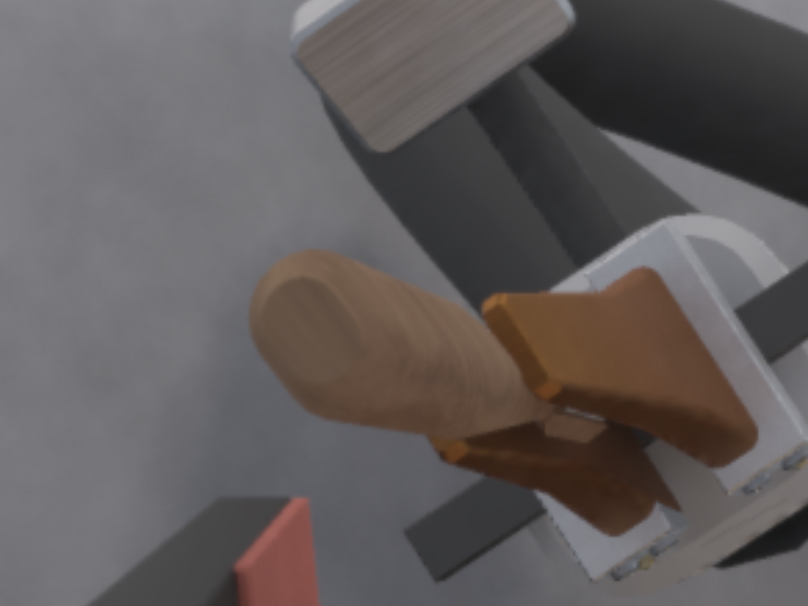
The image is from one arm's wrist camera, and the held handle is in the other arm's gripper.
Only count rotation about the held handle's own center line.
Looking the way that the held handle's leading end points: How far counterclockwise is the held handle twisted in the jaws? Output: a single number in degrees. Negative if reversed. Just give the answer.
-6.0
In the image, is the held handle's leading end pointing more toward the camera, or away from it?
Toward
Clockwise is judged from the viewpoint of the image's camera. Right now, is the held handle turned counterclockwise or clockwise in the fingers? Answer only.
Counterclockwise
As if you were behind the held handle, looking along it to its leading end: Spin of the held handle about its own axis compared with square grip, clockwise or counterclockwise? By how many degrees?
6.0° clockwise
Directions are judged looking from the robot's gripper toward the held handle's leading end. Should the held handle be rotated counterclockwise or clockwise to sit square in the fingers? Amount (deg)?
6.0° counterclockwise
